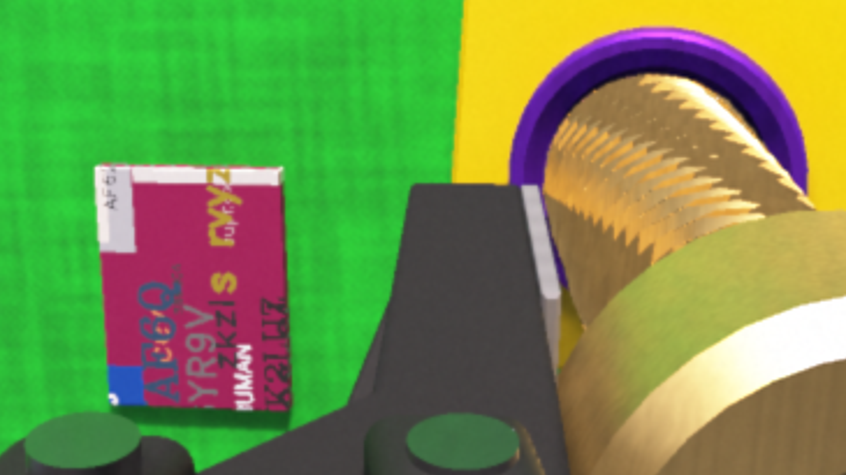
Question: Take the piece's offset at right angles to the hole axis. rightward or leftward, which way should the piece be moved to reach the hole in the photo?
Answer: rightward

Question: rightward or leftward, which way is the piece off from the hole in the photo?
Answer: leftward

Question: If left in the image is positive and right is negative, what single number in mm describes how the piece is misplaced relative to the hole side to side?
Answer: +1 mm

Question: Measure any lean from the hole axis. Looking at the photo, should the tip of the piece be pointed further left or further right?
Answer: It should be pointed further right.

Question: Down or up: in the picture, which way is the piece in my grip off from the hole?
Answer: up

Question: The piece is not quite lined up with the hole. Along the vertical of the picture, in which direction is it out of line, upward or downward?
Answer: Upward
